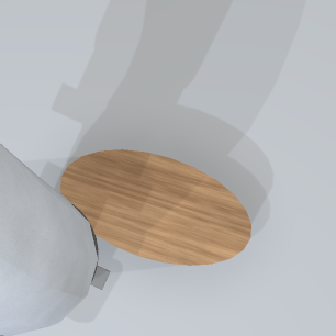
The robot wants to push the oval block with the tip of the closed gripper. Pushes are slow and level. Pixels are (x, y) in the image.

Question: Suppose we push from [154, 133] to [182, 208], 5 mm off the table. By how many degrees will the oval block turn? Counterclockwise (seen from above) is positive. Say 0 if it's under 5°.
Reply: -24
